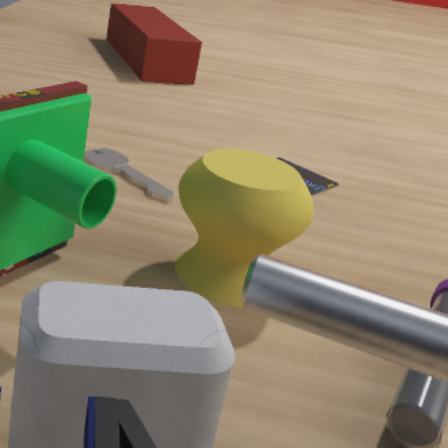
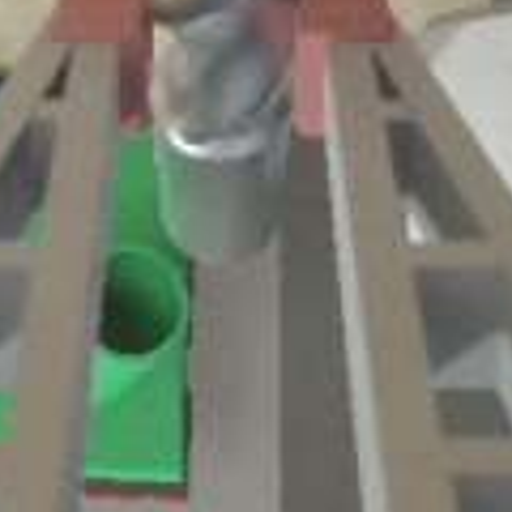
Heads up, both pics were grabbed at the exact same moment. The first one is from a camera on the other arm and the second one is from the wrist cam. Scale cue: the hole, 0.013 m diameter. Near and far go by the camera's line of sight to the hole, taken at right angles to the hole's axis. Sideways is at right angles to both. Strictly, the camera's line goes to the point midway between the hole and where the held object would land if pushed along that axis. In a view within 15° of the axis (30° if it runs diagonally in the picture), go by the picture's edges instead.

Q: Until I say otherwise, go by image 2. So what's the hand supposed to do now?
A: Tilt the gripped drill bit's back end 15° right, pivoting on its leading end. Then push it straight in.
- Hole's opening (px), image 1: (98, 202)
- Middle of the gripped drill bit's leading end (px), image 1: (247, 279)
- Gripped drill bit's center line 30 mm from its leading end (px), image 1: (392, 329)
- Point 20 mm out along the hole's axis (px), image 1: (160, 234)
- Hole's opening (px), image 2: (130, 302)
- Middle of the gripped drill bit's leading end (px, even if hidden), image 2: (221, 209)
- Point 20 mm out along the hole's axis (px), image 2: (168, 264)
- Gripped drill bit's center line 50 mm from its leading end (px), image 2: (221, 57)
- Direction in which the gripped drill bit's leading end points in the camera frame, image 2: [0.00, 0.36, 0.93]
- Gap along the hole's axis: 44 mm
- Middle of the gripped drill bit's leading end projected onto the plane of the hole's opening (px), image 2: (130, 302)
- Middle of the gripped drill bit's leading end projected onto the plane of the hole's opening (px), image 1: (98, 202)
